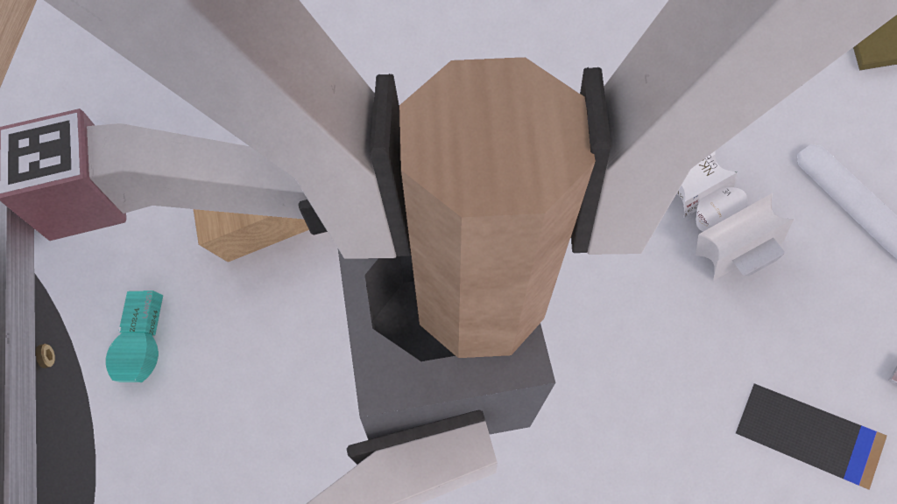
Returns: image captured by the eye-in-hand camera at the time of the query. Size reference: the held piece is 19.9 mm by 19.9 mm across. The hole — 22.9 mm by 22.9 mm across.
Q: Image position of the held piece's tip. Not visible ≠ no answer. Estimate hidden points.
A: (480, 297)
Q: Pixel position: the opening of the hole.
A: (438, 290)
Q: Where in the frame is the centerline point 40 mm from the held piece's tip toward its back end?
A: (492, 161)
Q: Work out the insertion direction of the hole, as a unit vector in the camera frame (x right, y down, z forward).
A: [-0.02, 0.44, 0.90]
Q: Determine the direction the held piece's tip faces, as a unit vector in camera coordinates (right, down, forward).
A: [0.01, 0.44, 0.90]
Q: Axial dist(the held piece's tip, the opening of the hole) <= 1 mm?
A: Yes
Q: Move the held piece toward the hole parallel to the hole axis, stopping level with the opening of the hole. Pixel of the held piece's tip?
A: (480, 299)
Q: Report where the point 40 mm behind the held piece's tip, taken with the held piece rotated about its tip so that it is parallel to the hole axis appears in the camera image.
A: (503, 161)
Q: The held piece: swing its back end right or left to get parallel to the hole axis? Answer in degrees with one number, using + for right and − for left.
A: +2
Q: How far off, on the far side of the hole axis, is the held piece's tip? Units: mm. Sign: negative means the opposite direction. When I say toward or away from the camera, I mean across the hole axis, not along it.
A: -0.8
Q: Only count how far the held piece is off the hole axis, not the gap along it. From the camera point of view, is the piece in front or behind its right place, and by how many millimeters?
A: In front, 0.8 mm
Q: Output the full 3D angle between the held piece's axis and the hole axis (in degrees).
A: 2°
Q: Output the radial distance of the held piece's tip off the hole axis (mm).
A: 7.0 mm
